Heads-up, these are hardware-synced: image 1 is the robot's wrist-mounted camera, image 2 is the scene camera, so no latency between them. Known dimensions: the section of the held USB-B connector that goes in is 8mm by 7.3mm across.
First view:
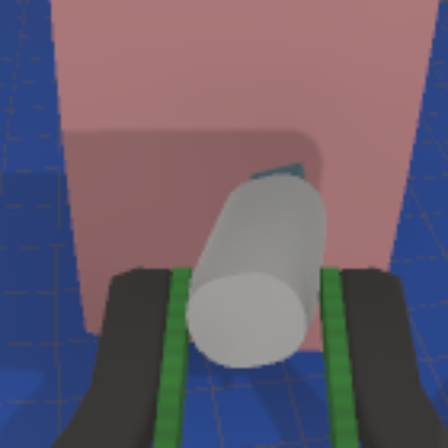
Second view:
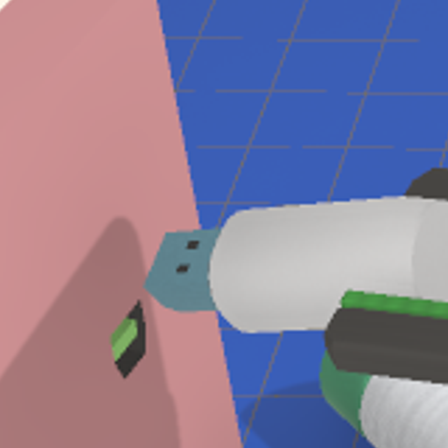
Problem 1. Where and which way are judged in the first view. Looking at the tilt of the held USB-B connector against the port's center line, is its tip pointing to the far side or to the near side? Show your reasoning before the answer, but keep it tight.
Tip at [283, 189]
30 mm back along its center line: [259, 272]
If it were straight, that would be at [278, 333]
The difference has a component of 51.4 px to the near side
At about 5.47 px/mm, that's 51.4 / 5.47 = 9.4 mm
Its back end leans asin(9.4 / 30) = 18° that way, so its tip points to the far side
Answer: far side
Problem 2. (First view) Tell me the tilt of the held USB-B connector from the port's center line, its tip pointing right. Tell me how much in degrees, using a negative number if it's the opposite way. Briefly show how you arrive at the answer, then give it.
Tip at [283, 189]
30 mm back along its center line: [259, 272]
If it were straight, that would be at [278, 333]
The difference has a component of 20.9 px left
At about 8.04 px/mm, that's 20.9 / 8.04 = 2.6 mm
Its back end leans asin(2.6 / 30) = 5° that way, so its tip points right
Answer: 5
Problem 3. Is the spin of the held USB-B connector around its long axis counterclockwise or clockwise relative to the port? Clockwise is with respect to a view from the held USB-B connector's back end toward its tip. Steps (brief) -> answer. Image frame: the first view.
Across its tip, its midline runs from [258, 194] to [308, 183]
Matched to the port, that would run from [257, 186] to [308, 191]
So it's rolled about 21° counterclockwise
Answer: counterclockwise
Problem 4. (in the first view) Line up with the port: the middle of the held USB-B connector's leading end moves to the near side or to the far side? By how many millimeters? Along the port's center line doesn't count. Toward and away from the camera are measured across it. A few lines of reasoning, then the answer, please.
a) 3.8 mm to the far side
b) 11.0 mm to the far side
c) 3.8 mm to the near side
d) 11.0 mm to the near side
The first view: tip at [283, 189], port at [277, 212]
The second view: tip at [170, 276], port at [130, 342]
Let g be the gap along the axis, d the offset away from the first view's camera, and s the offset to the right in the first view
s ≈ 0.8 mm
In the first view it looks -3.7 mm out along the axis: 0.64 g + 0.77 d = -3.7
In the second view it looks 3.5 mm out along the axis: 0.89 g + 0.31 d + 0.34 s = 3.5
Solving: g = 7.5 mm, d = -11.0 mm
Answer: b
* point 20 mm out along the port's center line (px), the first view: [274, 296]
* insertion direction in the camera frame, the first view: [0.04, -0.53, 0.85]
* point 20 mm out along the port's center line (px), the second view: [273, 367]
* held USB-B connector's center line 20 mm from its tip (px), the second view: [295, 267]
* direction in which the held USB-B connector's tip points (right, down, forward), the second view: [-0.82, -0.01, 0.57]
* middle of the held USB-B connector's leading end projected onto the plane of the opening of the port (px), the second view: [115, 267]
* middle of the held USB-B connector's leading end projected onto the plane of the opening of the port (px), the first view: [284, 160]
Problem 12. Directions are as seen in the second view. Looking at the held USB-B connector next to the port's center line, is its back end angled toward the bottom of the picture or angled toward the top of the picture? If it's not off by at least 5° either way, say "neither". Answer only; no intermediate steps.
up
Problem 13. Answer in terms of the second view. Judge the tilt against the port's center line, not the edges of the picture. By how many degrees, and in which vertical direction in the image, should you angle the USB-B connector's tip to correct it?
10° up
